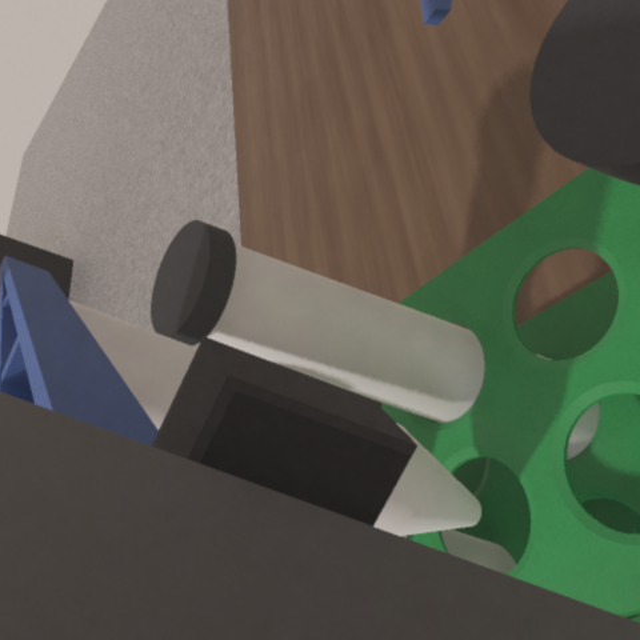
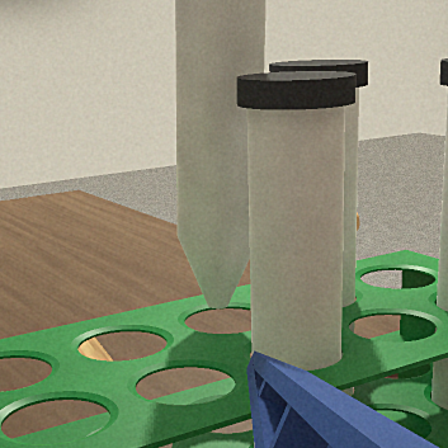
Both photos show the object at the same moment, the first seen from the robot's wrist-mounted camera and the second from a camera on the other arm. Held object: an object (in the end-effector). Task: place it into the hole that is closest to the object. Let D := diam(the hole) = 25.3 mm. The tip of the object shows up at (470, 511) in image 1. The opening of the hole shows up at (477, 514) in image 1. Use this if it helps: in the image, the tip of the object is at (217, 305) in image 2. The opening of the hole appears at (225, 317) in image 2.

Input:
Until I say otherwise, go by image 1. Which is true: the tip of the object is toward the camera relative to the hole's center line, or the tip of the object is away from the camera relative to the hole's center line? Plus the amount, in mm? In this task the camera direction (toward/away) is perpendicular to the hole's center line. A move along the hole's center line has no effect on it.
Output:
toward, 2.3 mm
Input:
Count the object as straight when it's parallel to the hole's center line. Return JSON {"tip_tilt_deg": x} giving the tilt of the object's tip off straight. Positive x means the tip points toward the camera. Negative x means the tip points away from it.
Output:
{"tip_tilt_deg": 2}
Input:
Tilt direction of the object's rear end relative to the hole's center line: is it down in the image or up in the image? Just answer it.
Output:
up
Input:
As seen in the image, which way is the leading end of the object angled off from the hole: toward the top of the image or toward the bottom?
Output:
bottom
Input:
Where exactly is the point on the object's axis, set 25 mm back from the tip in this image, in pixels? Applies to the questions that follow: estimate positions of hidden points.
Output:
(365, 472)
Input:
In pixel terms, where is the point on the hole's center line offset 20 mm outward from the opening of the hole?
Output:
(397, 488)
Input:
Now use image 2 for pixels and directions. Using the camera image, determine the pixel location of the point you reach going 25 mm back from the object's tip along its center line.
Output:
(218, 224)
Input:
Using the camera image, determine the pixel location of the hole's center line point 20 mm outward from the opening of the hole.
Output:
(224, 253)
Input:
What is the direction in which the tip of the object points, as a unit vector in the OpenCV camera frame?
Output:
[-0.01, 0.93, 0.36]
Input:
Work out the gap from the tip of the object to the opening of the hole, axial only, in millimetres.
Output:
4.0 mm
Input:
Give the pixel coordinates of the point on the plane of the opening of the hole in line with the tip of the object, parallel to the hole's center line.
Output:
(218, 317)
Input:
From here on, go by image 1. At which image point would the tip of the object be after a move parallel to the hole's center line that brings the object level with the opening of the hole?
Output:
(486, 516)
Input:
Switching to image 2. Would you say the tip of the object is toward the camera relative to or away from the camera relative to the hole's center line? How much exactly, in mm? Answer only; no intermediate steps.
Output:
toward, 0.4 mm
